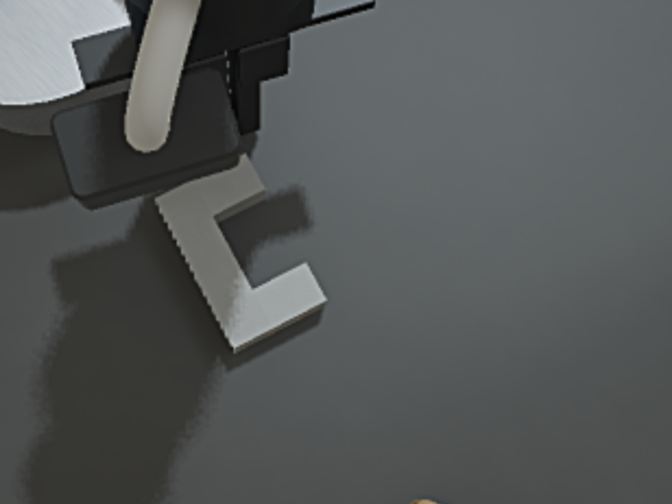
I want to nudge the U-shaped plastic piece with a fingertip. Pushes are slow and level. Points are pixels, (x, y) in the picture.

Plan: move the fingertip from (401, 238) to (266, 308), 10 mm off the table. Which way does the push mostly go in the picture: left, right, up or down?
left

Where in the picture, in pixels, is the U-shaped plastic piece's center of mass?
(232, 256)

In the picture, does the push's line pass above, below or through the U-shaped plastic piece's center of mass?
Below it

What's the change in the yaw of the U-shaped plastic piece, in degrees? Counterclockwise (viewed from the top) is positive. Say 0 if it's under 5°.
-35
